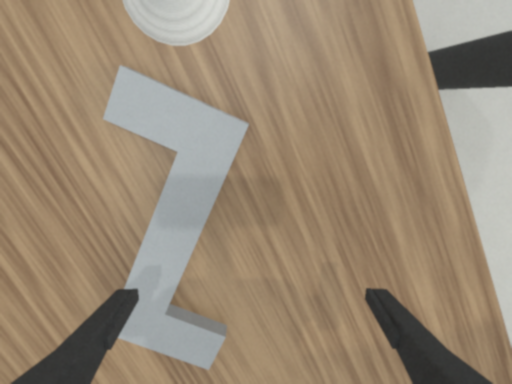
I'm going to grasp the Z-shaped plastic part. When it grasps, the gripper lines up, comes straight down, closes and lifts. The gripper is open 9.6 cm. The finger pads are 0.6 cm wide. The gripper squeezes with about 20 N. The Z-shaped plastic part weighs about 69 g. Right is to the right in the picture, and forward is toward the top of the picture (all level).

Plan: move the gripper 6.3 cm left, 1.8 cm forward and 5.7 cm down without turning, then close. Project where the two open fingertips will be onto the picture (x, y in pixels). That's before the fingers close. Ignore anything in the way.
(60, 208) and (226, 208)

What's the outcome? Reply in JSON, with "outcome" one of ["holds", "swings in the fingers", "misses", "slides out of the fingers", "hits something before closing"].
{"outcome": "holds"}

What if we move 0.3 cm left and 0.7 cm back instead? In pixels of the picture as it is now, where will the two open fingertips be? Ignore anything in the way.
(133, 308) and (356, 307)

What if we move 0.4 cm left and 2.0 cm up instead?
(109, 326) and (373, 325)

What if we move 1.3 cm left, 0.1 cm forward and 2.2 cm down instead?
(127, 265) and (324, 265)

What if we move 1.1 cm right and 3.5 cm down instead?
(183, 255) and (364, 254)
